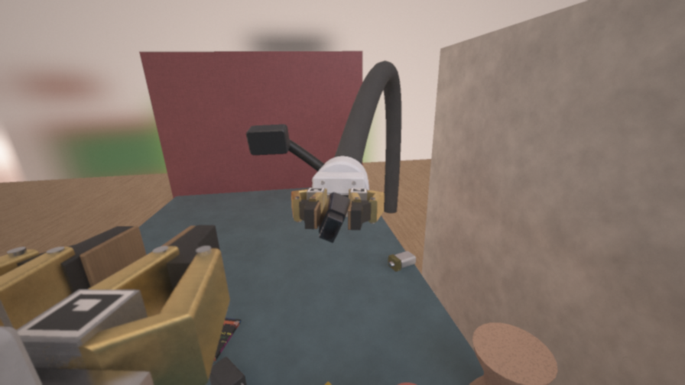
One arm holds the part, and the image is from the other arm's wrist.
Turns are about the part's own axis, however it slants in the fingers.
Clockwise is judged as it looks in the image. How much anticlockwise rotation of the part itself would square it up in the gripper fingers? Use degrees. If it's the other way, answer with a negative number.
23.0
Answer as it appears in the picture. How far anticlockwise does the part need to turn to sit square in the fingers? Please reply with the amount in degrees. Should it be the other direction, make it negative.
23.0
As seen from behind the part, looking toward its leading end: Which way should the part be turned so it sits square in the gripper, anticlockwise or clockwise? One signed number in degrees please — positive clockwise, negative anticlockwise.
23.0
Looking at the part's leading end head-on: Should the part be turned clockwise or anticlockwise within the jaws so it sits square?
anticlockwise
